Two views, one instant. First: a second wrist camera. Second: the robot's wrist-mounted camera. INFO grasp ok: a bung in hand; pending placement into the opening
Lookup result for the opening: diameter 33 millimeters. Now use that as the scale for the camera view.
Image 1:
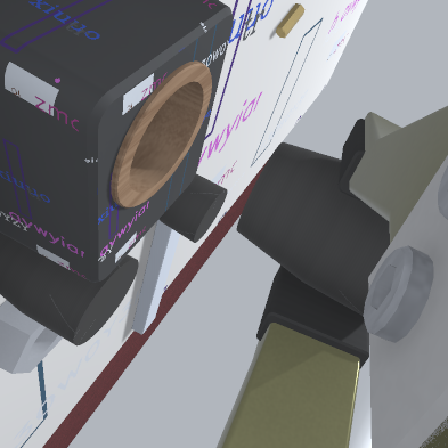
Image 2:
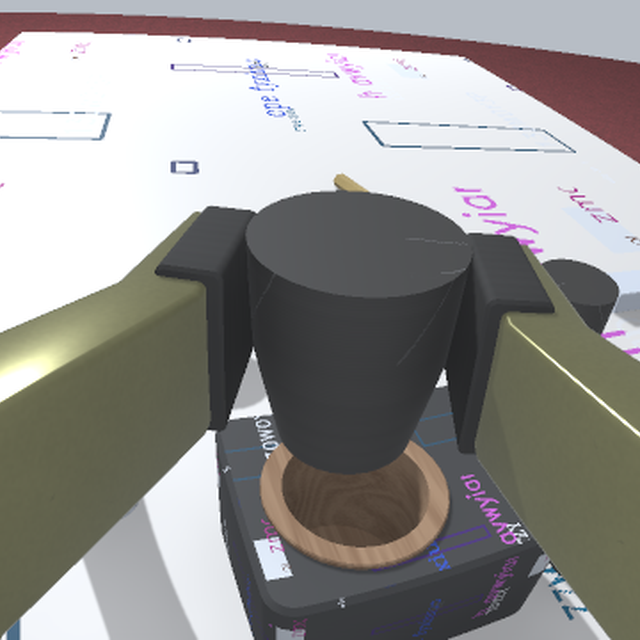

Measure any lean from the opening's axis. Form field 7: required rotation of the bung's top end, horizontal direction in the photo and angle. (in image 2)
Right, 3°
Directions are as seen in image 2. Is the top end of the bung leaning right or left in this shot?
Left.
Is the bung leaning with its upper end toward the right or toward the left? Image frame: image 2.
Its upper end is leaning toward the left.
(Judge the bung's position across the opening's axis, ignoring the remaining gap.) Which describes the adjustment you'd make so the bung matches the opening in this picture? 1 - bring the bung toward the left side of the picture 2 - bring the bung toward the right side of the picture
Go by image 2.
2
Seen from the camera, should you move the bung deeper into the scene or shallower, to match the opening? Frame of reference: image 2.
Deeper
